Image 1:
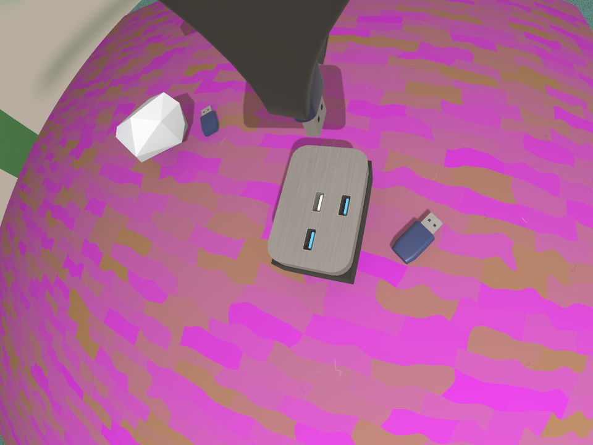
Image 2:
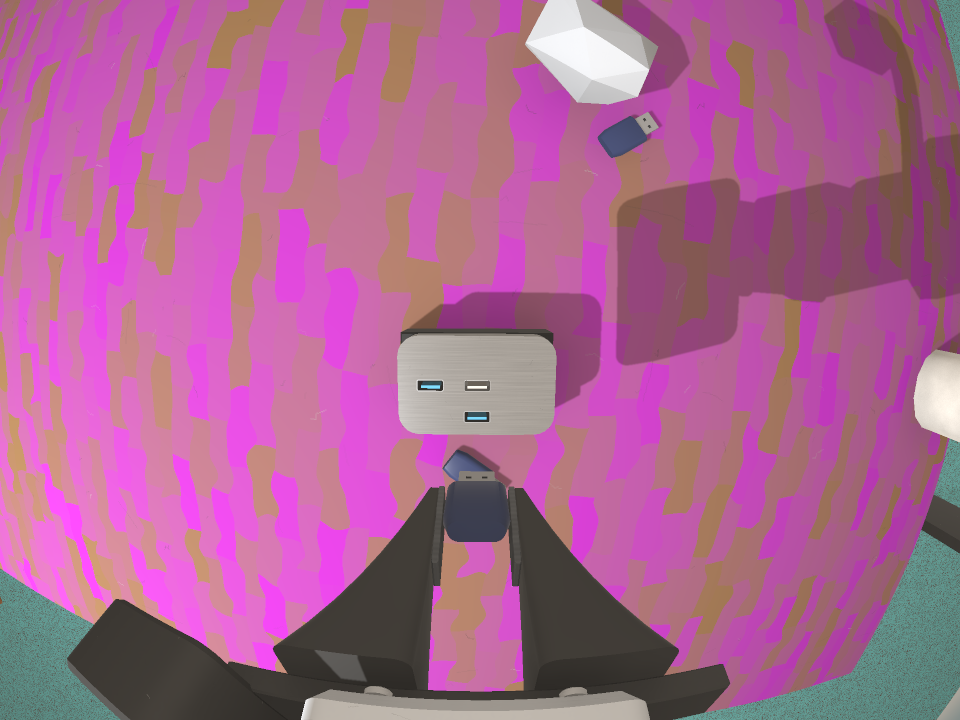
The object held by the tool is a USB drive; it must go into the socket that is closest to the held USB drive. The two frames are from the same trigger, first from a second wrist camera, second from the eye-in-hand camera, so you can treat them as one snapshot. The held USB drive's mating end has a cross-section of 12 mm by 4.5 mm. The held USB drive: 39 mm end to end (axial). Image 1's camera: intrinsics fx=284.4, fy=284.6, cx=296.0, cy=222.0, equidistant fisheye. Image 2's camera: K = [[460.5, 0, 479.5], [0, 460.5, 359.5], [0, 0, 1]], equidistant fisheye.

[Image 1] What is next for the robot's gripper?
It's lined up and straight, so guide it straight in.

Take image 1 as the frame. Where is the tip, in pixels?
[317, 123]

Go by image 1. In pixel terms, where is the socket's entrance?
[344, 205]

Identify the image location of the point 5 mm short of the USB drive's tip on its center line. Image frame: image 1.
[314, 114]

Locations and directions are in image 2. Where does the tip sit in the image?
[476, 477]

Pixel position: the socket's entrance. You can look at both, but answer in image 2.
[477, 417]

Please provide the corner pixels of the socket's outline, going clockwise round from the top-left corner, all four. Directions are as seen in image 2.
[464, 411], [489, 412], [489, 422], [464, 421]

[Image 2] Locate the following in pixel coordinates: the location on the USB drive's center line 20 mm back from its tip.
[476, 502]

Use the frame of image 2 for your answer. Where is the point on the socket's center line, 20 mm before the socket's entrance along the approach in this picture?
[477, 428]

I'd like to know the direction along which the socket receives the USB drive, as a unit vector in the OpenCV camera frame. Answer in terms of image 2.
[-0.01, -0.14, 0.99]

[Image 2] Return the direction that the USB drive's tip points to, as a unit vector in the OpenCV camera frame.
[0.00, -0.14, 0.99]

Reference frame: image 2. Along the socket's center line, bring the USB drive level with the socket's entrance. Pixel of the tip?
[476, 417]

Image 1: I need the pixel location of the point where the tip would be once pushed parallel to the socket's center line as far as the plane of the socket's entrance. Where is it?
[344, 205]
